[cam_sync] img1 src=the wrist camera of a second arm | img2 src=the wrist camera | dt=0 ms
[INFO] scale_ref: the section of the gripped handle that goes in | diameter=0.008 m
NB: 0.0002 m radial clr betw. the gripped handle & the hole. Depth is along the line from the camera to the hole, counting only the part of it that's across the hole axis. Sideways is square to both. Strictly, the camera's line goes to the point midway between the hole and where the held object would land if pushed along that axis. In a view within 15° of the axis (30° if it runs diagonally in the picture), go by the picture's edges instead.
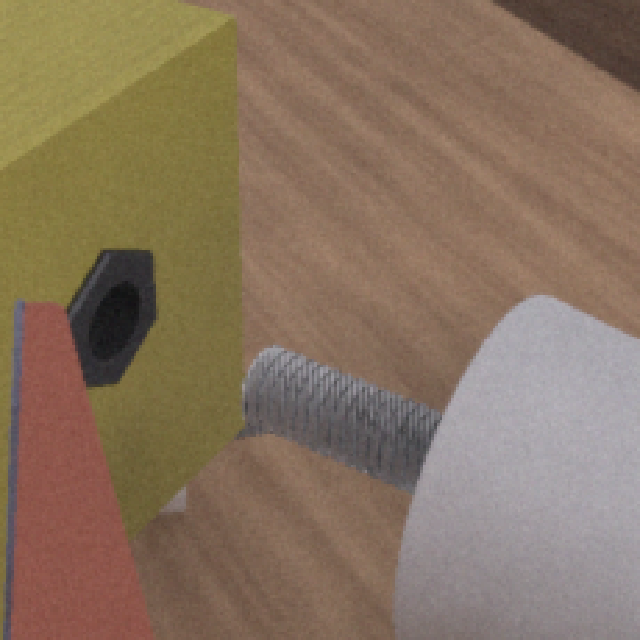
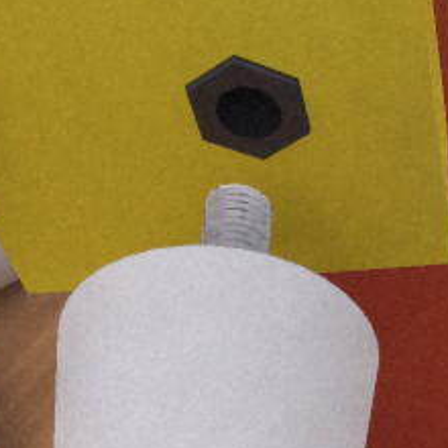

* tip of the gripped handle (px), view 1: (261, 383)
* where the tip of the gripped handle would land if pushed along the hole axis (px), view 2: (248, 113)
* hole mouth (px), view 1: (115, 321)
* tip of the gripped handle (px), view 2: (239, 207)
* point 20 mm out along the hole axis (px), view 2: (238, 219)
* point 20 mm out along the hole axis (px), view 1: (281, 391)
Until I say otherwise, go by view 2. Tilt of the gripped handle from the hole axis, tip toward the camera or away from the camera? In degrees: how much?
0 deg
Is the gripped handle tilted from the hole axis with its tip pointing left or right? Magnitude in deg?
0 deg
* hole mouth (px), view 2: (249, 113)
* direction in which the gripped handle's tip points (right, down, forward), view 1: [-0.81, -0.25, 0.53]
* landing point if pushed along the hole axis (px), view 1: (114, 321)
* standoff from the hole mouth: 17.8 mm
